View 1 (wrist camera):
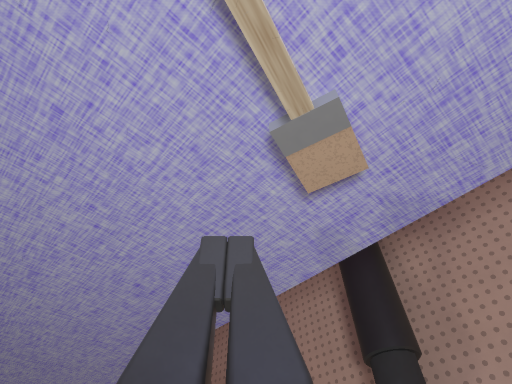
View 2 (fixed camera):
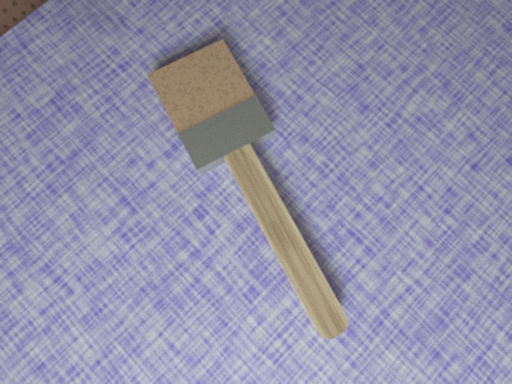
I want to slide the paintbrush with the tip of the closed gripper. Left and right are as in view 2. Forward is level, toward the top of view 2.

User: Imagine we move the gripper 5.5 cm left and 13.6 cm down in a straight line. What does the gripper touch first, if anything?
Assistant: The paintbrush
